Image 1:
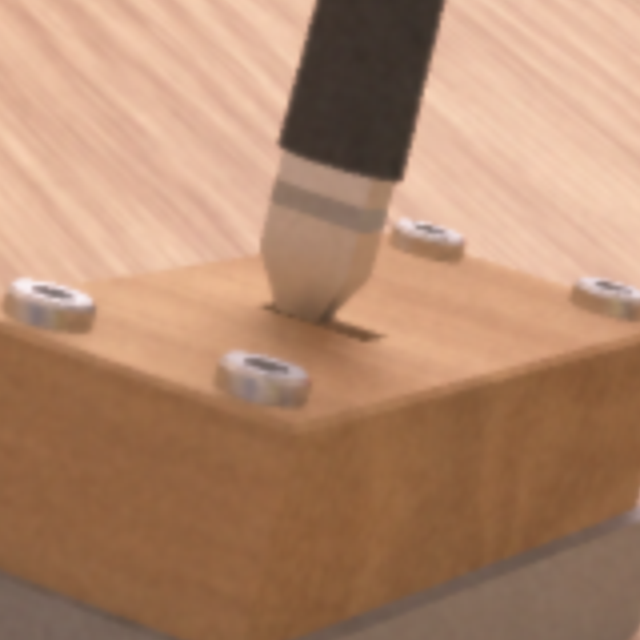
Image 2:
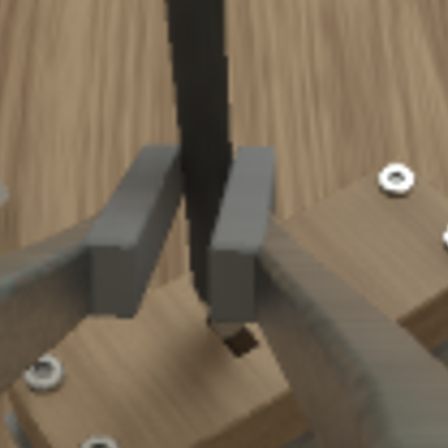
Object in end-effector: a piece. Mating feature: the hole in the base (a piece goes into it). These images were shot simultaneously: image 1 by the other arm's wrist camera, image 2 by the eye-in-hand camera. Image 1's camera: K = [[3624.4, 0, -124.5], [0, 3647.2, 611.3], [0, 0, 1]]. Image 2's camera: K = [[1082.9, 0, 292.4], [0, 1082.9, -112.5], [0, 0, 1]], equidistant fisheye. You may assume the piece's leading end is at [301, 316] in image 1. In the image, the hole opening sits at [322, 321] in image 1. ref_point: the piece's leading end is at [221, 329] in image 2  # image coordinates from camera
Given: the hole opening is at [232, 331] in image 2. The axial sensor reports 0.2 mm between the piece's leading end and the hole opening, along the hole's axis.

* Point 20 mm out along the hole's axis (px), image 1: [389, 59]
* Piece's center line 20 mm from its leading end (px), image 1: [367, 53]
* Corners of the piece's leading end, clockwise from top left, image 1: [275, 309], [286, 308], [327, 323], [315, 324]
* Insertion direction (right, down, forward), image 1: [-0.21, 0.93, 0.30]
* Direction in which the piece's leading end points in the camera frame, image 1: [-0.21, 0.93, 0.30]
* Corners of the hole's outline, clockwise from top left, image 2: [203, 319], [227, 305], [261, 344], [237, 358]
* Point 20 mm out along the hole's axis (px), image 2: [226, 252]
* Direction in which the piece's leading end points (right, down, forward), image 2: [0.00, 0.84, 0.54]
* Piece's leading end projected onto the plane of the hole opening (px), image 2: [221, 330]
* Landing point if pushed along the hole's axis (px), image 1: [300, 318]
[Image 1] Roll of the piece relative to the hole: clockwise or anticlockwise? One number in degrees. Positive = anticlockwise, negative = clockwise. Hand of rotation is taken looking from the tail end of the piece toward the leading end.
-9
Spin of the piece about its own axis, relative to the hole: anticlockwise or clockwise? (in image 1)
Clockwise
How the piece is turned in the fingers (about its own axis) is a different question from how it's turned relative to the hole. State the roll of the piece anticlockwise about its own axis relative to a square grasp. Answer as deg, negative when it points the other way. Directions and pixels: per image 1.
29
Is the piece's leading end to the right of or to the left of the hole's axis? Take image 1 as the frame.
Left
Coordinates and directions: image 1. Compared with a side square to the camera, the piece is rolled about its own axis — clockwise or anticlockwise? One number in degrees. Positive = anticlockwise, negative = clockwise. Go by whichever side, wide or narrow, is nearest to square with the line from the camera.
-31
